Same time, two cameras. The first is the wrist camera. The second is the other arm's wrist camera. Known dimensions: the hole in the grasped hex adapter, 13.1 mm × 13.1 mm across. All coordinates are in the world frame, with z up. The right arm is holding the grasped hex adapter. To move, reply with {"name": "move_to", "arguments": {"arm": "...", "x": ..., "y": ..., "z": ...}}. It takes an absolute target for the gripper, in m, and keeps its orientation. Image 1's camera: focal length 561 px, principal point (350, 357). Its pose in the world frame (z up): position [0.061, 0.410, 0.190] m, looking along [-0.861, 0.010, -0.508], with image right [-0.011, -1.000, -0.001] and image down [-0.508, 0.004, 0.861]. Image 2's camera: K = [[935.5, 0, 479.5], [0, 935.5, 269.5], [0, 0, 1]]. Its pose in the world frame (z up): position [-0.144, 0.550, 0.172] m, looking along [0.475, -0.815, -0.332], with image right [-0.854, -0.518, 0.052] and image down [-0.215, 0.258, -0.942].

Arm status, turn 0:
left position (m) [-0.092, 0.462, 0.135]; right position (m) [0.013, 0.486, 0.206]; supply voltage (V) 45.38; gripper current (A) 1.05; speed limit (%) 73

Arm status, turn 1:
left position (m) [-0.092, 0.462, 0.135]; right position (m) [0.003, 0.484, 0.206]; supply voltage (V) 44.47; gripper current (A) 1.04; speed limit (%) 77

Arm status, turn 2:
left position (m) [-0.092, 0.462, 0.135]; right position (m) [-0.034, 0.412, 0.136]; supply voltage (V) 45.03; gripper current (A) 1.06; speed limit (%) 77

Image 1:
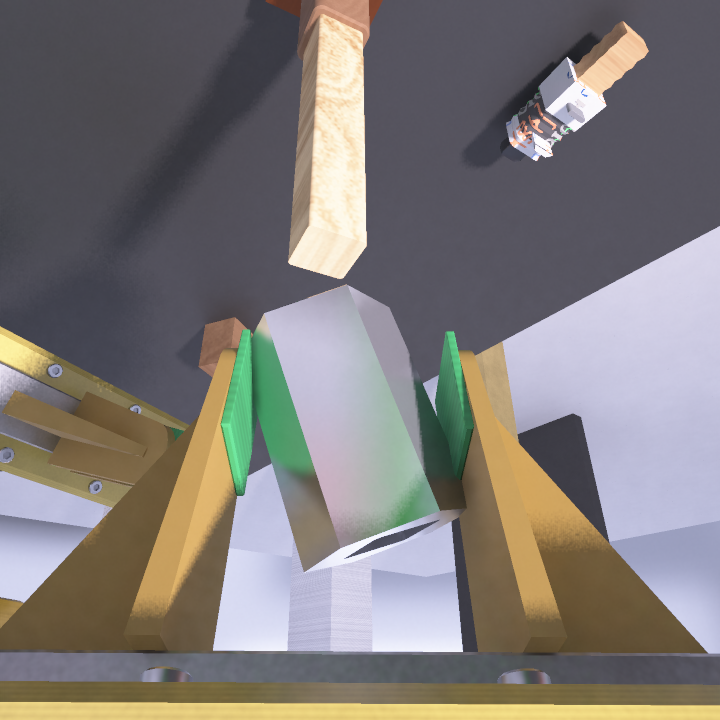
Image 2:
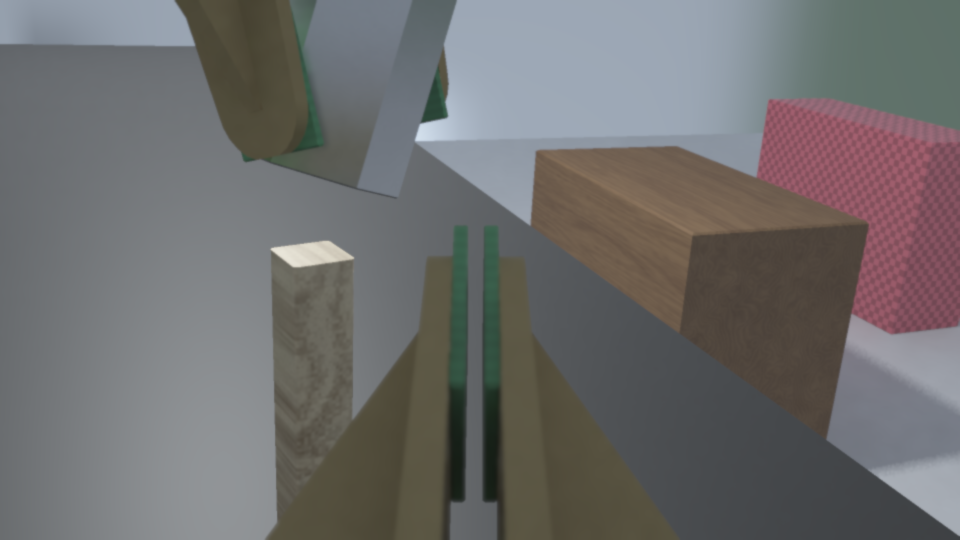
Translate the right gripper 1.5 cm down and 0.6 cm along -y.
{"name": "move_to", "arguments": {"arm": "right", "x": -0.034, "y": 0.406, "z": 0.121}}
